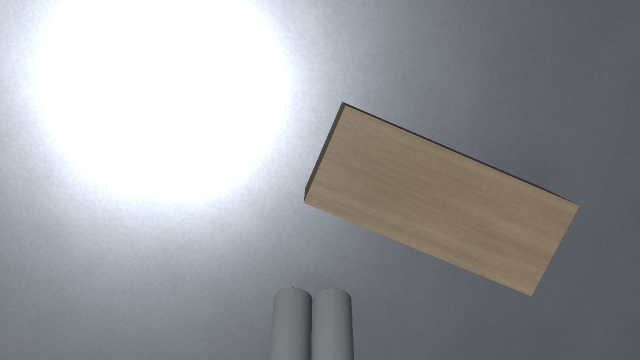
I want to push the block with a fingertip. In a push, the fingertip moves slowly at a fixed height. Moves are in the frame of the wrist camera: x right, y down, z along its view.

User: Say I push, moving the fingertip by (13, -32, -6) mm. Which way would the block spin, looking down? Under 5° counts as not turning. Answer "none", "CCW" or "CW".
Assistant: CW
